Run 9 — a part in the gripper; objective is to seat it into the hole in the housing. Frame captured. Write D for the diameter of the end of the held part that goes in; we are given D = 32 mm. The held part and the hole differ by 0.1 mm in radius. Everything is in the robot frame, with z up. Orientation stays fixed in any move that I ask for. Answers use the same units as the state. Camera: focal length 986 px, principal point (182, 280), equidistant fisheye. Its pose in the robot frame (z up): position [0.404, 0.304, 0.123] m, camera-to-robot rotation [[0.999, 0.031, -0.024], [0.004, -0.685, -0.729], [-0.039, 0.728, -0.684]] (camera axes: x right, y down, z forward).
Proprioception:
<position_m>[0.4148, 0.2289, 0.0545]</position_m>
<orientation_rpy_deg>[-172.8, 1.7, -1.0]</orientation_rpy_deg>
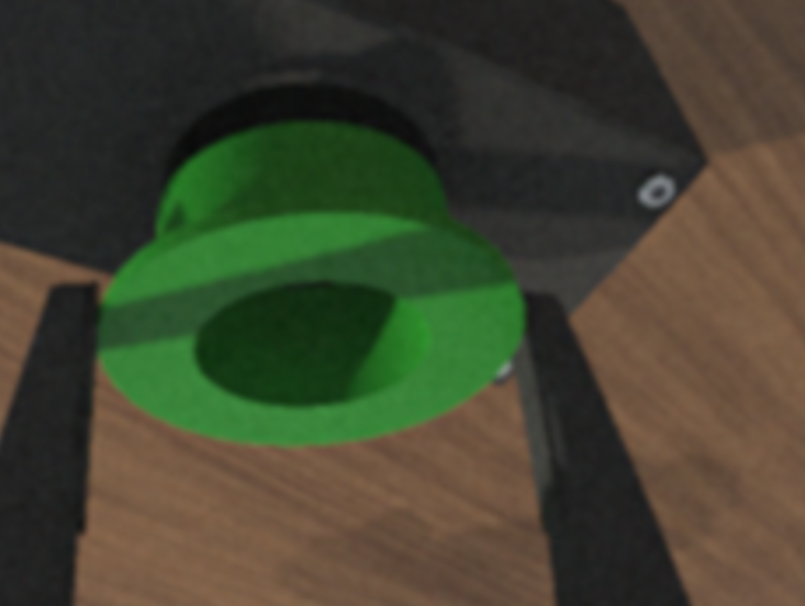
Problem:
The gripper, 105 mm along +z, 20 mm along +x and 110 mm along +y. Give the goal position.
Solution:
[0.4348, 0.3389, 0.1595]
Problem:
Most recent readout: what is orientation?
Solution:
[-172.8, 1.7, -1.0]
